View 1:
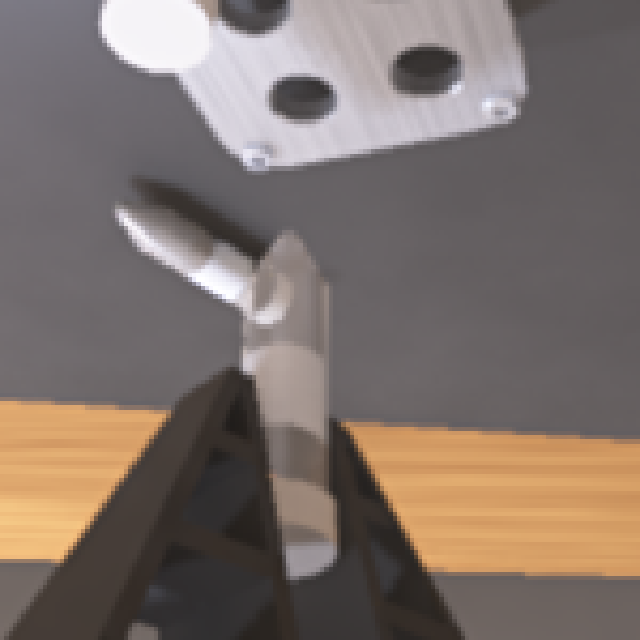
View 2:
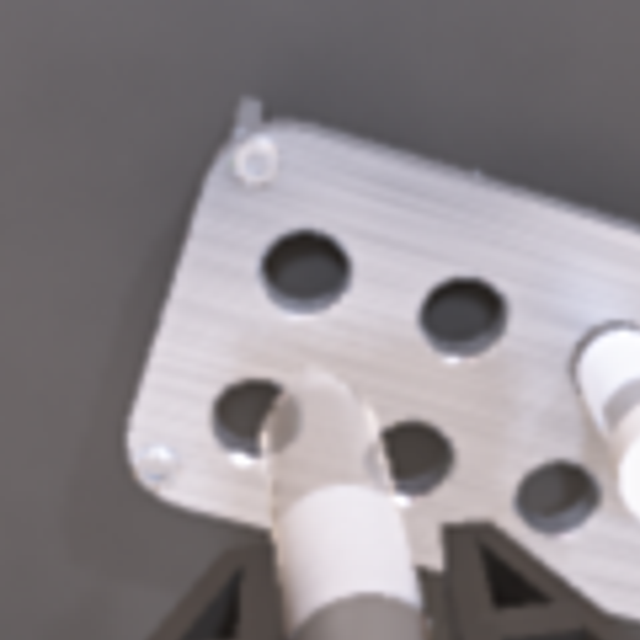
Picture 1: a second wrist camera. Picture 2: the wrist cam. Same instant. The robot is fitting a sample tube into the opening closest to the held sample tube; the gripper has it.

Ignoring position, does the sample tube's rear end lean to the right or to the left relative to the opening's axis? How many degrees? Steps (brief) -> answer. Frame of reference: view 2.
Tip at (308, 375)
30 mm back along its center line: (343, 565)
If it were straight, that would be at (312, 527)
The difference has a component of 30.6 px to the right
At about 11.23 px/mm, that's 30.6 / 11.23 = 2.7 mm
Its rear end leans asin(2.7 / 30) = 5° that way, so its tip points to the left
So: 5° right
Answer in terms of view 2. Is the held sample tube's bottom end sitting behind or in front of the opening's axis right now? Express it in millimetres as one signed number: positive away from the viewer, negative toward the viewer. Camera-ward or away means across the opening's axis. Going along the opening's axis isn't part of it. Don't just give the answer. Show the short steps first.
View 2: tip at (308, 375), opening at (305, 274)
View 1: tip at (289, 238), opening at (302, 100)
Let g be the gap along the axis, d the offset away from view 2's camera, and s the offset to the right in view 2
s ≈ 0.0 mm
In view 2 it looks 11.3 mm out along the axis: 0.37 g + 0.93 d = 11.3
In view 1 it looks 22.4 mm out along the axis: 0.73 g - 0.48 d - 0.49 s = 22.4
Solving: g = 30.7 mm, d = 0.0 mm
So: 0.0
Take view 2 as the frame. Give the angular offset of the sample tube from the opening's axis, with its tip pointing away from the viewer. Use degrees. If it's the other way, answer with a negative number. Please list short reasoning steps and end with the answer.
If it were straight, the sample tube would be seen about 26° from end-on
It's seen about 35° from end-on
Its rear end leans 35 - 26 = 9° away from the viewer, so its tip points toward the viewer
So: -9
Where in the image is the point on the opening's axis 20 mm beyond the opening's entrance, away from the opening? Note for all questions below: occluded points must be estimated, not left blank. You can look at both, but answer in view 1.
(294, 186)
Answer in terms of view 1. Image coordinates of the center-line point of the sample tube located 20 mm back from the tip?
(285, 334)
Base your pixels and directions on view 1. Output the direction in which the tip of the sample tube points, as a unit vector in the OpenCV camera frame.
[0.03, -0.69, 0.73]
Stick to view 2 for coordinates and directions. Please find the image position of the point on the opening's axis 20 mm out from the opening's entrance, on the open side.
(307, 335)
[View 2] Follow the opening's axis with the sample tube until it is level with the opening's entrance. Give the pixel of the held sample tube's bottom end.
(305, 274)
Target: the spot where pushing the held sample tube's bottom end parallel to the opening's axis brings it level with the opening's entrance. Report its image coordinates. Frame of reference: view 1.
(302, 101)
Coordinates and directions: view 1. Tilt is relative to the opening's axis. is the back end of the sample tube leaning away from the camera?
no
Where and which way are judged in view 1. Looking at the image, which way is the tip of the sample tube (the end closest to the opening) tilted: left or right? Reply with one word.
left
